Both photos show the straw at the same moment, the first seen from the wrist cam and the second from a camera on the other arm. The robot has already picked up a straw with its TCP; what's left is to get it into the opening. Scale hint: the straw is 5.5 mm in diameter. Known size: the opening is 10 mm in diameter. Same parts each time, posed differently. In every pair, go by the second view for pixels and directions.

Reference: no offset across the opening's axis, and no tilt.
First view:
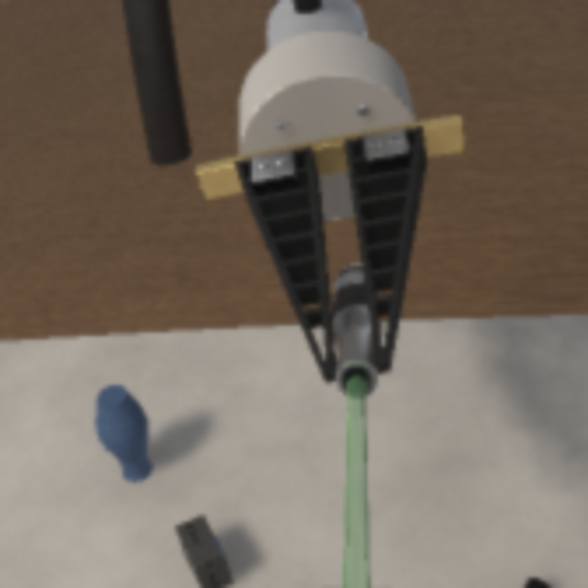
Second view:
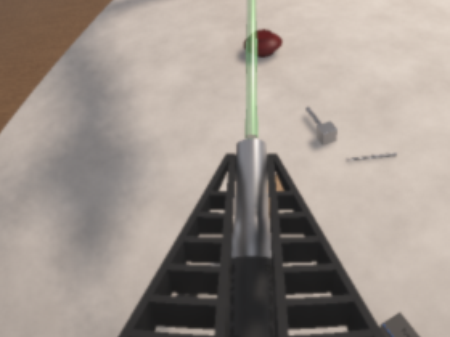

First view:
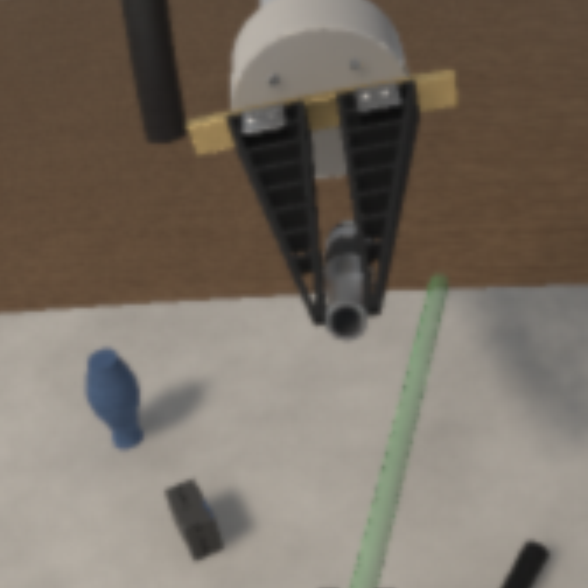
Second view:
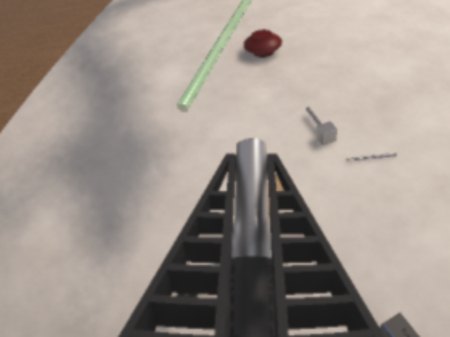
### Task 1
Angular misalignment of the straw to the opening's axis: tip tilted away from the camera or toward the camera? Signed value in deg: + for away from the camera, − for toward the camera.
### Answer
-14.3
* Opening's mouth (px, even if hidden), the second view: (251, 145)
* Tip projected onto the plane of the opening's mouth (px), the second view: (179, 132)
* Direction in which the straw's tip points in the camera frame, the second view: [-0.26, 0.59, -0.77]

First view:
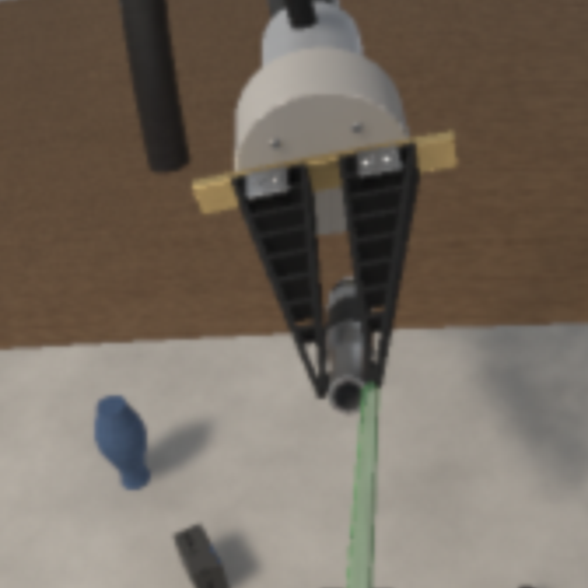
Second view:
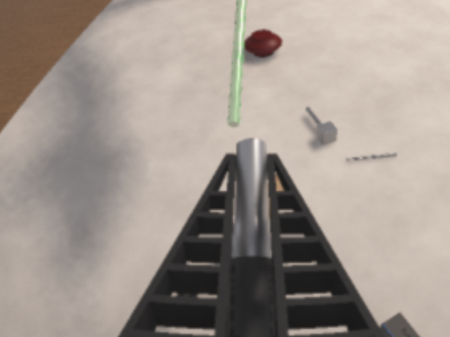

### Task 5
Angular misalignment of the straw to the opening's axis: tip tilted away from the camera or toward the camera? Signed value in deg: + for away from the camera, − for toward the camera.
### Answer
1.5
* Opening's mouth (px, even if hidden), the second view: (251, 145)
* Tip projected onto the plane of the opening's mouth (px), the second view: (233, 141)
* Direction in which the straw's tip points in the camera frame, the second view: [-0.03, 0.82, -0.58]

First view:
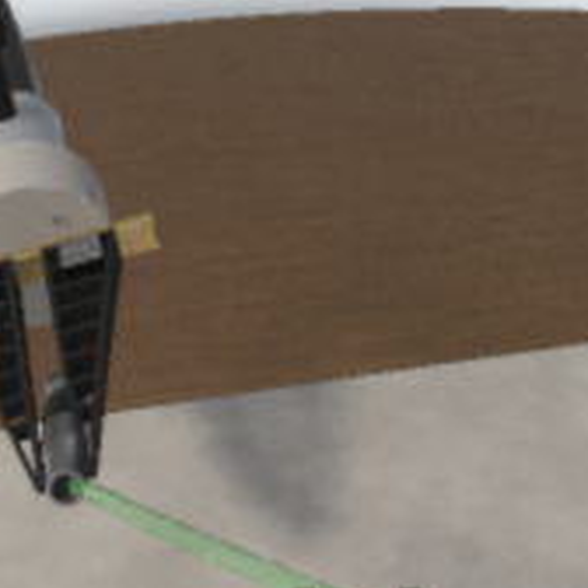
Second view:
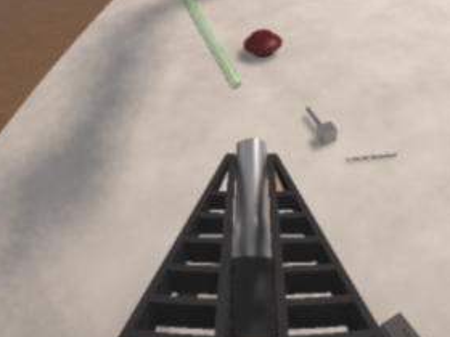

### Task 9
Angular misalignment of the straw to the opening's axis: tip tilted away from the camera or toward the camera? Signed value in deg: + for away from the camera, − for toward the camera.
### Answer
0.8
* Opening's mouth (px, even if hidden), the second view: (251, 145)
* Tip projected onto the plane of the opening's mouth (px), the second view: (235, 133)
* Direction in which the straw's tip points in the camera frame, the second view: [0.45, 0.73, -0.52]

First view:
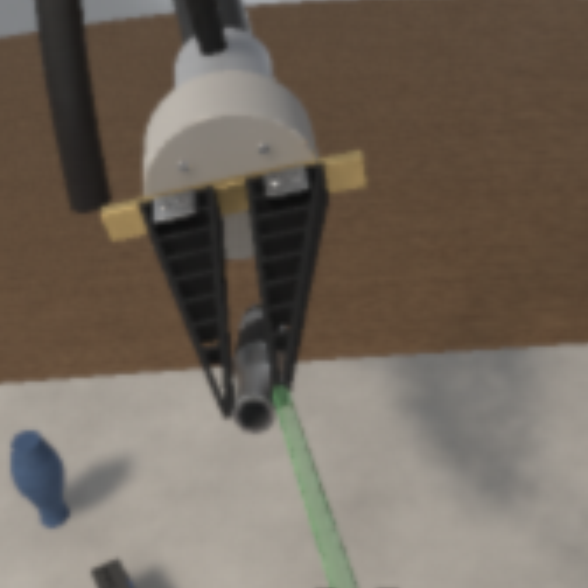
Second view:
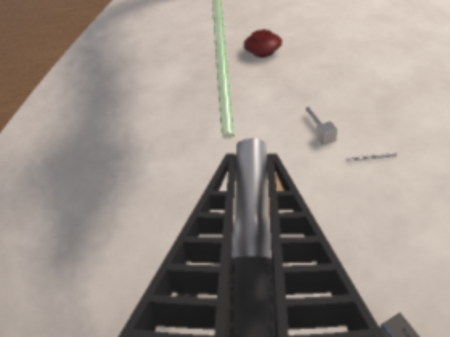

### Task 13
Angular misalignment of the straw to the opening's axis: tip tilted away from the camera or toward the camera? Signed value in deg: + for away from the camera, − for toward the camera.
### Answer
-3.3
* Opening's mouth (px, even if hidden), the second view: (251, 145)
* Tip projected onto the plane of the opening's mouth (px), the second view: (227, 138)
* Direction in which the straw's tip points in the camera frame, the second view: [0.11, 0.76, -0.64]
